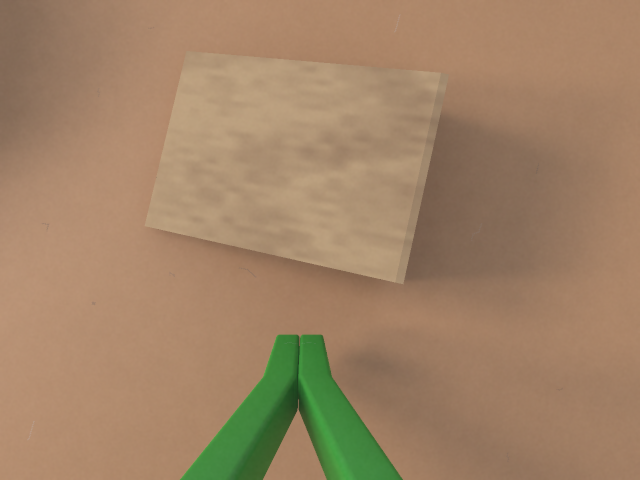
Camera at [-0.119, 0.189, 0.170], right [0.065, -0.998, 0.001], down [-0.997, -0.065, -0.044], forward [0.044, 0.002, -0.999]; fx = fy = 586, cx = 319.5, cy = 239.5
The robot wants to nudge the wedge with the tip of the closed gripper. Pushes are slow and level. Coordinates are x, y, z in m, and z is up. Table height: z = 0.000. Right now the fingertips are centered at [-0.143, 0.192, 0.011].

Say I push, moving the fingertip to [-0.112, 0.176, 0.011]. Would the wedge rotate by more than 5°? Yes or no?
Yes
